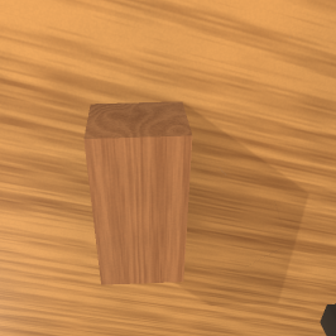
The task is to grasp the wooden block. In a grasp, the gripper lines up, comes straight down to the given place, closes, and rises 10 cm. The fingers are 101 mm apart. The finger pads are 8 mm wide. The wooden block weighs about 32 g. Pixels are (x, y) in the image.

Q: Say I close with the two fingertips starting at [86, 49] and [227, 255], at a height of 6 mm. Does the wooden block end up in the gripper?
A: No
